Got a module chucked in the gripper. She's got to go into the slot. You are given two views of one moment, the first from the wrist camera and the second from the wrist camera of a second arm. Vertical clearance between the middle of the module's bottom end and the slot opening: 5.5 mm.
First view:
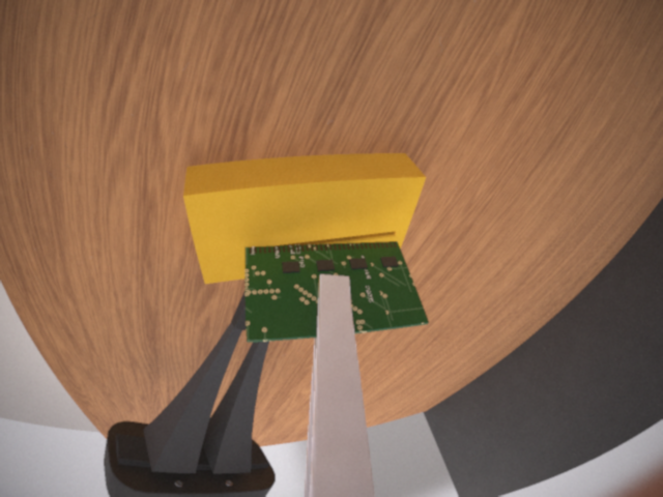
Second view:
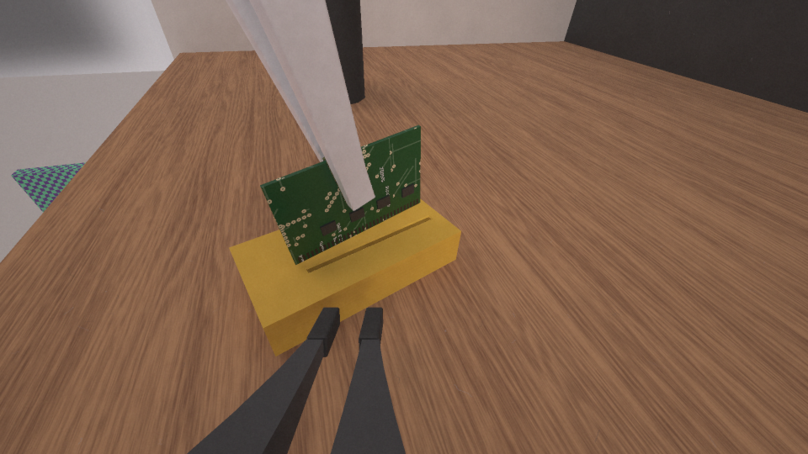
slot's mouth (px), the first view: [329, 241]
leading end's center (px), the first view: [324, 244]
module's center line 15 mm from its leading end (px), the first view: [330, 271]
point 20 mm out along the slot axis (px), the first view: [342, 274]
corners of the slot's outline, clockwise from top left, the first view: [255, 249], [395, 232], [394, 235], [255, 252]
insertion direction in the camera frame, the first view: [-0.28, -0.71, 0.65]
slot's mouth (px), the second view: [375, 240]
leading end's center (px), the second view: [362, 230]
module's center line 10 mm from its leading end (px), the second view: [359, 215]
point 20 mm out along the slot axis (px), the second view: [374, 208]
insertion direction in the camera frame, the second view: [-0.03, 0.77, 0.64]
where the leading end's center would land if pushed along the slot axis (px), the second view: [363, 239]
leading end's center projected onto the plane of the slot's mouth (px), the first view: [321, 236]
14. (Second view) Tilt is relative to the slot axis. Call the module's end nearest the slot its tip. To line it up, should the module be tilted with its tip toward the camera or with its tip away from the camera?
Tilt it 5° with its tip toward the camera.
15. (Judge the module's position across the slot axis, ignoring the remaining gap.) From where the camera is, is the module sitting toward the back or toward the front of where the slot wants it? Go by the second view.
back
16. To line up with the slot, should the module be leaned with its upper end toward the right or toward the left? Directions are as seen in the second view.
Its upper end should be leaned toward the right.
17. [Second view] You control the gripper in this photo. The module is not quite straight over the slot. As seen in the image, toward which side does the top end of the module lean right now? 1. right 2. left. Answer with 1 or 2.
2
